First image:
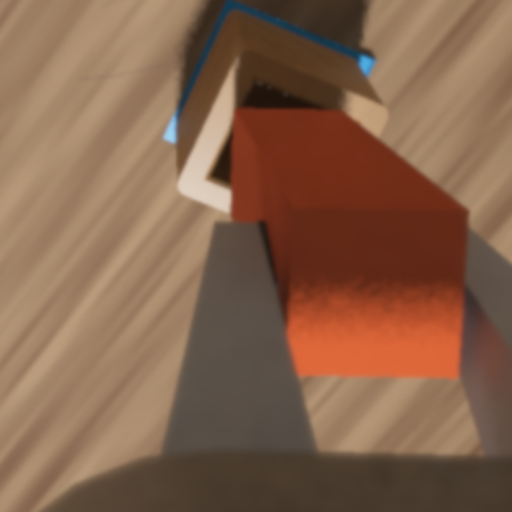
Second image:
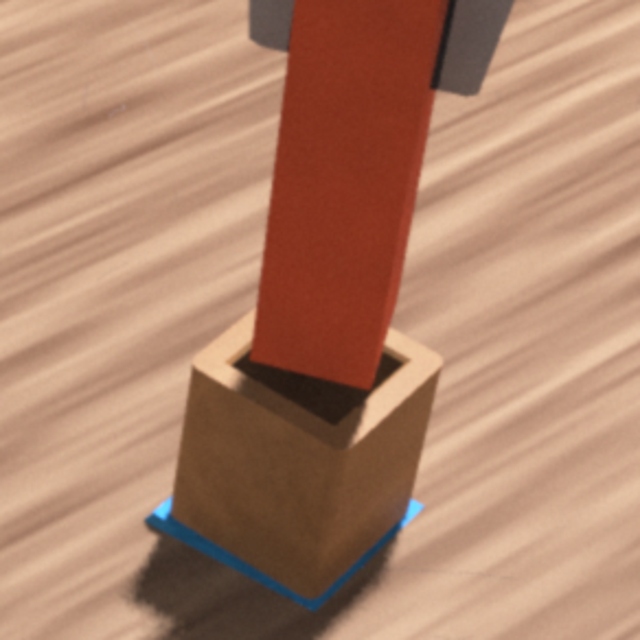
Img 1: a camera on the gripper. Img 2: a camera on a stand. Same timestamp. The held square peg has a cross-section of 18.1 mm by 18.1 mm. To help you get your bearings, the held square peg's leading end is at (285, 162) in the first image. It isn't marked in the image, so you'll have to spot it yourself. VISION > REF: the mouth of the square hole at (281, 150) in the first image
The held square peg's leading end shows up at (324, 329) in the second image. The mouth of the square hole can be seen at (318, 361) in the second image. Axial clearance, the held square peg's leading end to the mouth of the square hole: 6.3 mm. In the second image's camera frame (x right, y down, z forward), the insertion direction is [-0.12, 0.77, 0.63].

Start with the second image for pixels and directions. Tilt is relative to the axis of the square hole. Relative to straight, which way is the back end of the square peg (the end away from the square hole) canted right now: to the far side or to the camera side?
Camera side

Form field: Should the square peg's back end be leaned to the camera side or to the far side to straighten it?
The back end should be leaned 9.4° to the far side.

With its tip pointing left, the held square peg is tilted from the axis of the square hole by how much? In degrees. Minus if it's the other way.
-1.3

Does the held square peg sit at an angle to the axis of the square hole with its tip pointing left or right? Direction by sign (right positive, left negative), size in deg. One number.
+1.3

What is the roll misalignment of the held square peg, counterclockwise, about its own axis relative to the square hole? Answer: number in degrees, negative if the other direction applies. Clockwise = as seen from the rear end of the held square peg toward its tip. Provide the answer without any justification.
+22.2

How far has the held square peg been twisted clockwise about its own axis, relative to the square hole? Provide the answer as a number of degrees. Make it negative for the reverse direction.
-22.2
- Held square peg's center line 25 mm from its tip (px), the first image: (305, 191)
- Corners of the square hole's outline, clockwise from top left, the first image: (255, 81), (356, 123), (307, 218), (208, 177)
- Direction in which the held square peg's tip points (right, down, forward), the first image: [0.02, -0.19, 0.98]
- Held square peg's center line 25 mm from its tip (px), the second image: (342, 216)
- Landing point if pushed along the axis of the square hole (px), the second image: (318, 361)
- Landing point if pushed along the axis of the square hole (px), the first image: (282, 150)
